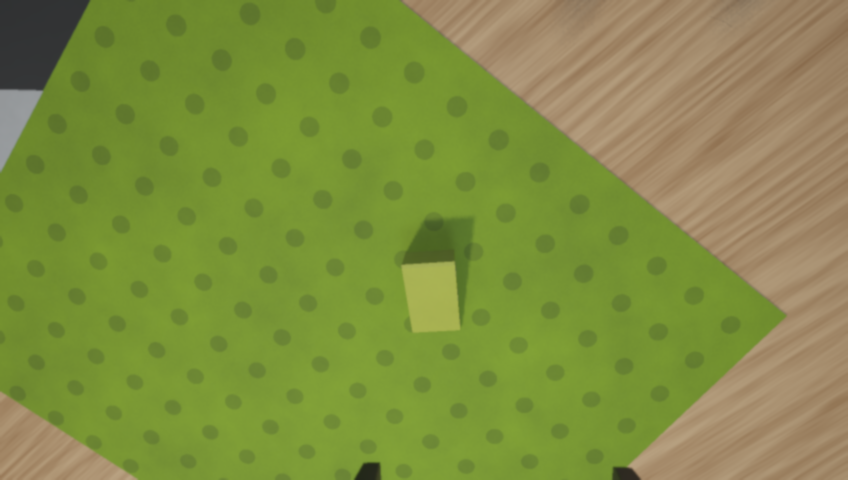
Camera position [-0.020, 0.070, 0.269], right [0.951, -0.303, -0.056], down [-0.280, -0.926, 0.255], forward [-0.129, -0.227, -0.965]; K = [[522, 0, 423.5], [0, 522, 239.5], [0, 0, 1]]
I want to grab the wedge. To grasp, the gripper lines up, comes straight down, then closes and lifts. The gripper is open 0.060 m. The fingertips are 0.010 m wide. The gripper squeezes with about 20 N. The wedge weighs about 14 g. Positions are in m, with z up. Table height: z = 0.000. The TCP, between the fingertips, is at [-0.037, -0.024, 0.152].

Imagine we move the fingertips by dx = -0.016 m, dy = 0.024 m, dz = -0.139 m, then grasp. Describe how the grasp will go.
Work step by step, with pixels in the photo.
Open fingertips: [372, 257] and [489, 256]
Their height above the table: 0.013 m
Way in: clear.
The fingers overlap it by 0.010 m from their tips.
Width at the pads: 0.026 m
Once gripped, the pads press on it head-on.
Weight: about 14 g
Center of mass: [431, 285], 0.016 m horizontally from the middle of where it's gripped
The pads can hold that.
Answer: It's held firmly, and lifts cleanly.

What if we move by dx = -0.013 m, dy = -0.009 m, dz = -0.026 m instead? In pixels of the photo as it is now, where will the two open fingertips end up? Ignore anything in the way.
[362, 451] and [552, 454]

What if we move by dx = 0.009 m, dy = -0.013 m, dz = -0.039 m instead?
[433, 423] and [613, 425]

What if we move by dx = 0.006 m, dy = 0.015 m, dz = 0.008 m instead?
[378, 440] and [631, 444]

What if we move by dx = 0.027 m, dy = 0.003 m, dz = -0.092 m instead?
[467, 307] and [610, 307]

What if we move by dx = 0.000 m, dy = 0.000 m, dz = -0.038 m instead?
[396, 396] and [578, 398]
